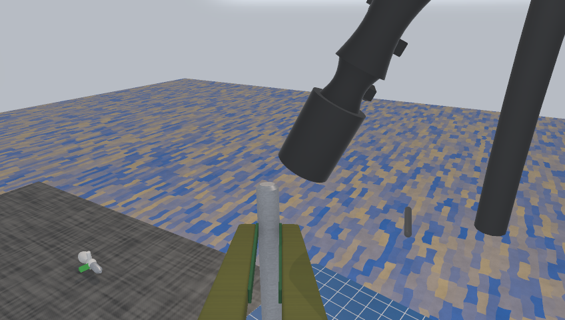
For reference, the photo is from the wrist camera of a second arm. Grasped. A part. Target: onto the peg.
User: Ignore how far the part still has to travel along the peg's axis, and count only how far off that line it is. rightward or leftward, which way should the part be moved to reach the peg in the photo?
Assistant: leftward
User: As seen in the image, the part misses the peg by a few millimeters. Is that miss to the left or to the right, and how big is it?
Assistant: To the right, 11 mm
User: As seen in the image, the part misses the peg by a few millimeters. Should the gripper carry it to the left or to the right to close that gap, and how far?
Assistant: To the left, 11 mm
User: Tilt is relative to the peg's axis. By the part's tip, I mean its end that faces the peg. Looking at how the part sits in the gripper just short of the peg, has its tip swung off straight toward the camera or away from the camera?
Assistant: Its tip has swung 11.6° away from the camera.
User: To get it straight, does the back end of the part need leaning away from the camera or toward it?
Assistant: Away from the camera
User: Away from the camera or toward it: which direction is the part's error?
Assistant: Toward the camera.
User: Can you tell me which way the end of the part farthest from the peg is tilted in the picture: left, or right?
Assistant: Right
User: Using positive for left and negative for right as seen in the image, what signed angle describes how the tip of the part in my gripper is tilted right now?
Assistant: 27.9°
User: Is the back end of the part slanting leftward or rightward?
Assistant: It slants rightward.
